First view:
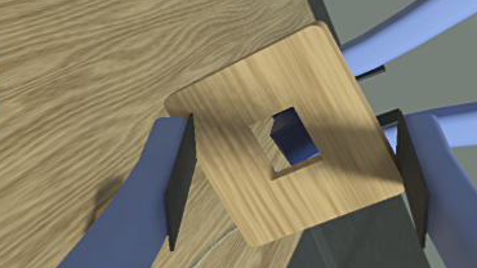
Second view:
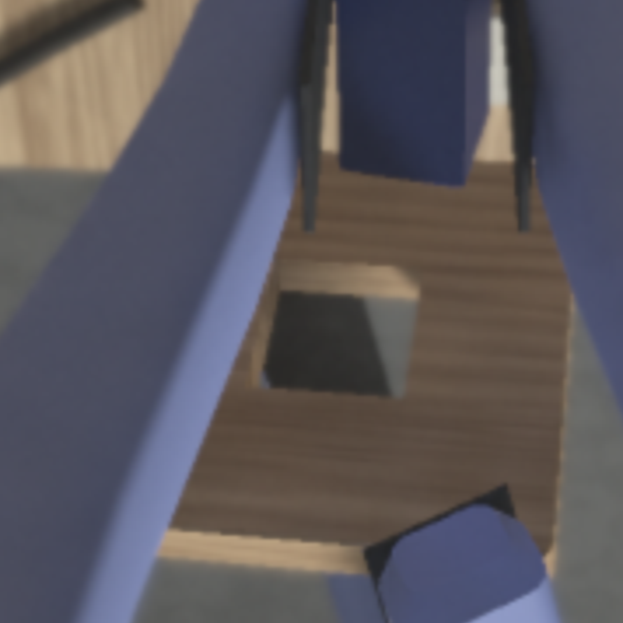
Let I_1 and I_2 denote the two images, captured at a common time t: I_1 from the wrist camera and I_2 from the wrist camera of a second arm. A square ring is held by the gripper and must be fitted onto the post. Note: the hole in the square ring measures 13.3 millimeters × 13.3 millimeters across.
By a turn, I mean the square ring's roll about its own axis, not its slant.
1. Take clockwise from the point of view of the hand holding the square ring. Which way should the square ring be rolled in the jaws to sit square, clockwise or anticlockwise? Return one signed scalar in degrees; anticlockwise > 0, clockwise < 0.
-29

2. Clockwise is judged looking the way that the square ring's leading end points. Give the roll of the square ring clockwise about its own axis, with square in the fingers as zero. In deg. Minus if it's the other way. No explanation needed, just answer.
-29

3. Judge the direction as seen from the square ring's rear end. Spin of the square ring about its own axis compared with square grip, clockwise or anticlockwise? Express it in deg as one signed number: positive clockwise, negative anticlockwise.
-29

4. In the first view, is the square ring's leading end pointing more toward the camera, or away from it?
away
